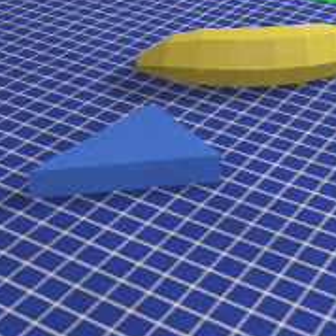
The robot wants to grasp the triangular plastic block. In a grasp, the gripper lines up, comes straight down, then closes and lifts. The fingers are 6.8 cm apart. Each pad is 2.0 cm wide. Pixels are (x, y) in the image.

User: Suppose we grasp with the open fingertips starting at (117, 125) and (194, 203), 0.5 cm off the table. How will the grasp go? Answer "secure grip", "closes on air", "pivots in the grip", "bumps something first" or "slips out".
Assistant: secure grip
